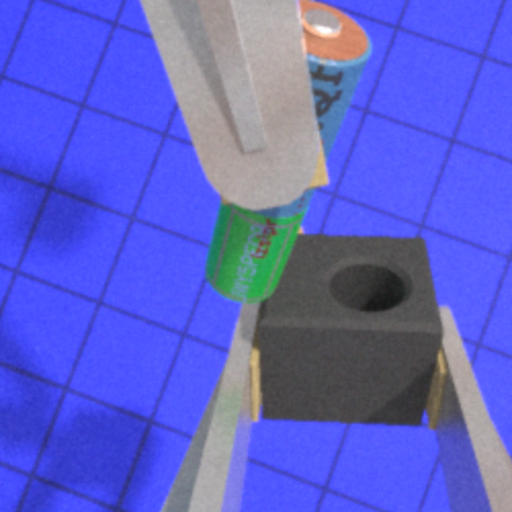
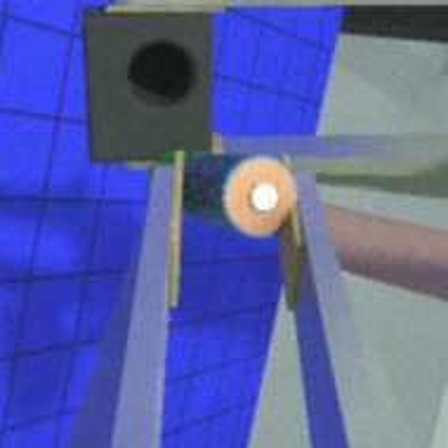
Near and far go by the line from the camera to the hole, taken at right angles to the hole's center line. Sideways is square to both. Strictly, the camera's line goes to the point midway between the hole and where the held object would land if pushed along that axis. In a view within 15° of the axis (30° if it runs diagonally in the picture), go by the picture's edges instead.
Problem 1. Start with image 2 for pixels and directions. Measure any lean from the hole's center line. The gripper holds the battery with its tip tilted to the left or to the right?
The tip is tilted to the left.
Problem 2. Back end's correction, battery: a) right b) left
b
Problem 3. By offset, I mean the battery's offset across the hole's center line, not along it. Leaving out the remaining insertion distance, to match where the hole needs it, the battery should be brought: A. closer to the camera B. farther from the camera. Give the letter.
A
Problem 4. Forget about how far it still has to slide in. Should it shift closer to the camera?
Yes
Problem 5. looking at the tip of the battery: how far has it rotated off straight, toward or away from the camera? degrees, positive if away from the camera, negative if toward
+11°
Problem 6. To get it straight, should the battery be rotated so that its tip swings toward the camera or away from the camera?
Toward the camera
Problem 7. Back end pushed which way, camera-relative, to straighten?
Away from the camera.
